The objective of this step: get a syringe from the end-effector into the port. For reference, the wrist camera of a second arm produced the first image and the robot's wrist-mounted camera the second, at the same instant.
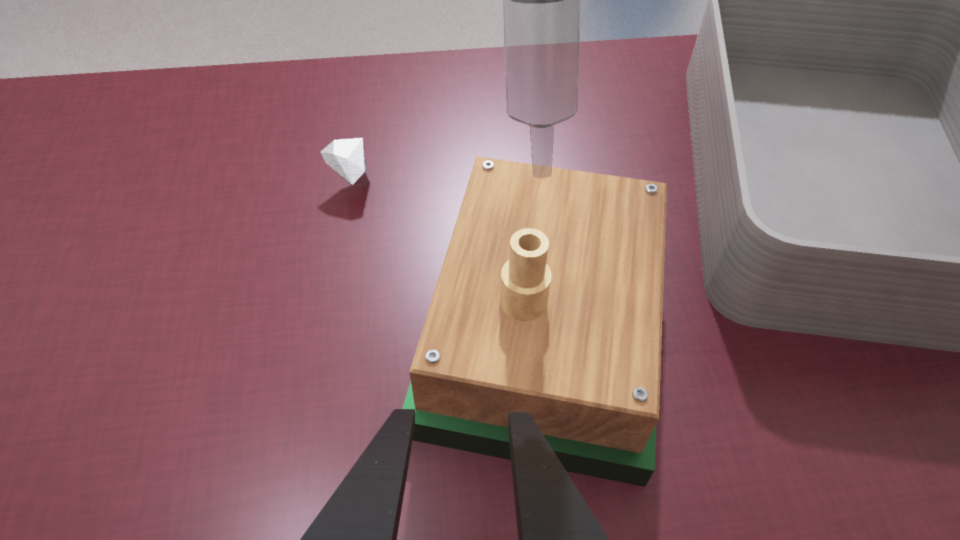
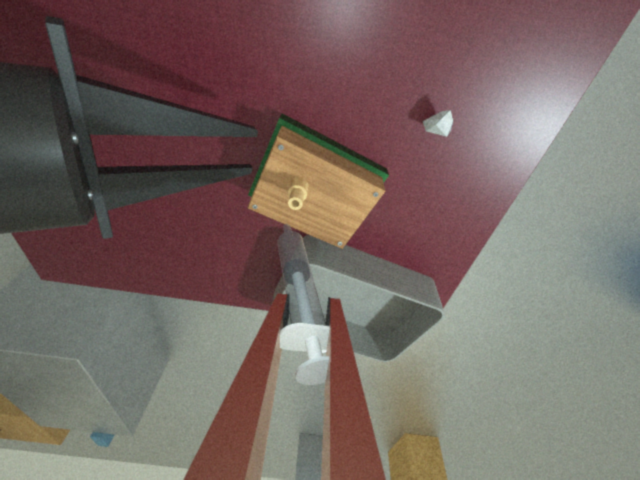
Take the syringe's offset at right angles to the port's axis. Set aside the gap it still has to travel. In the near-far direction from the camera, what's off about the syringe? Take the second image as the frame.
It's too far from the camera.

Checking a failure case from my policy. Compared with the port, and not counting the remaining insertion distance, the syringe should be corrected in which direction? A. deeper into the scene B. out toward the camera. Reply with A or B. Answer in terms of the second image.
B

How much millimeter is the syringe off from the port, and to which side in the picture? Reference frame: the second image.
2.2 mm to the left

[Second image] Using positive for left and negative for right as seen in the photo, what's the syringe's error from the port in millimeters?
+2.2 mm

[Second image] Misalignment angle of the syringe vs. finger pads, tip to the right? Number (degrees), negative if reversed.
-15.2

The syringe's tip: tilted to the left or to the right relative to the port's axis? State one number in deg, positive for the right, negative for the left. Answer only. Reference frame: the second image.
-15.0

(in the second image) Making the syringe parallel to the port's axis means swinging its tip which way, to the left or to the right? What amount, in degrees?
15.0° right
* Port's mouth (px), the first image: (529, 242)
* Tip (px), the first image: (542, 174)
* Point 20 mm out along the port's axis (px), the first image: (535, 188)
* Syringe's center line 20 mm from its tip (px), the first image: (541, 91)
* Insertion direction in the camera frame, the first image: [0.00, 0.62, 0.78]
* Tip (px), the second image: (286, 226)
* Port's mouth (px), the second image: (295, 203)
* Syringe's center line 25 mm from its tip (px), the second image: (292, 251)
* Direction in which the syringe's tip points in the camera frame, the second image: [-0.21, -0.62, 0.76]
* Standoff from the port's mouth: 26.9 mm
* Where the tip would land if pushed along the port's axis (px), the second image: (292, 204)
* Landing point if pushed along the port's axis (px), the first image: (533, 248)

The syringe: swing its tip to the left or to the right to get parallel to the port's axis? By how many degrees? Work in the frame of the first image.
5.9° left

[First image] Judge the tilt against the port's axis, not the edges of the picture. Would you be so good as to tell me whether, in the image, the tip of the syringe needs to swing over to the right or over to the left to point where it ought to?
It needs to swing 5.9° over to the left.
